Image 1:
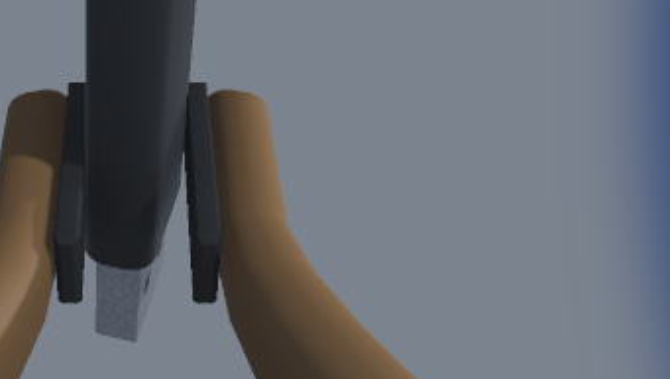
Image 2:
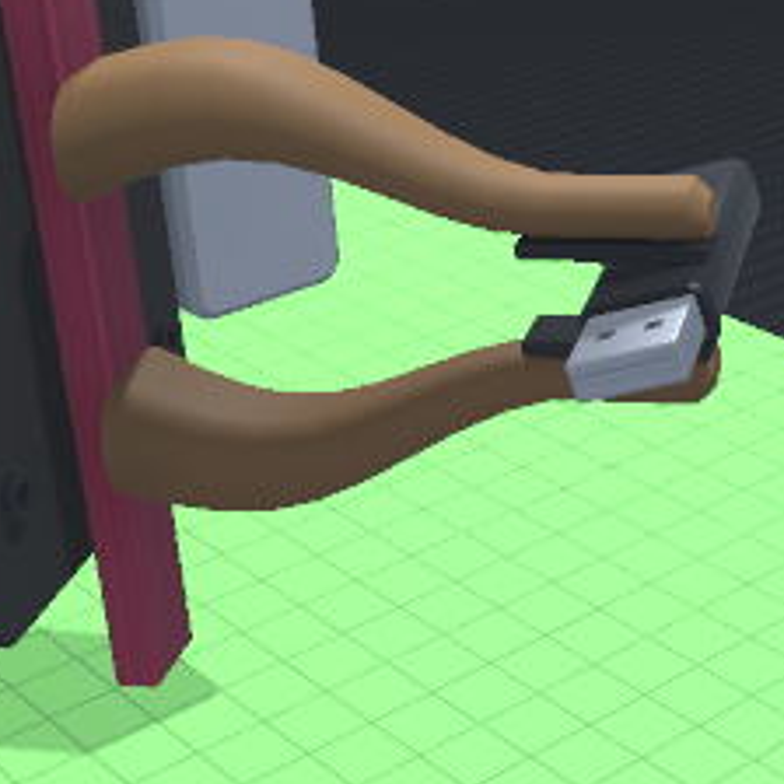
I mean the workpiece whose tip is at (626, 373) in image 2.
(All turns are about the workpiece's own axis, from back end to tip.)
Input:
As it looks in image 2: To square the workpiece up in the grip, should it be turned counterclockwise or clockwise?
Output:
clockwise
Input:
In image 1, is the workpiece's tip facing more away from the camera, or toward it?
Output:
away
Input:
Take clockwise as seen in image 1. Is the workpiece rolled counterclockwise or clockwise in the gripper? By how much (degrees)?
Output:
15 degrees clockwise
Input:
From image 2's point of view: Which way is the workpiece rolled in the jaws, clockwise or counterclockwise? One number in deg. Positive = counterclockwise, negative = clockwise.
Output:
15
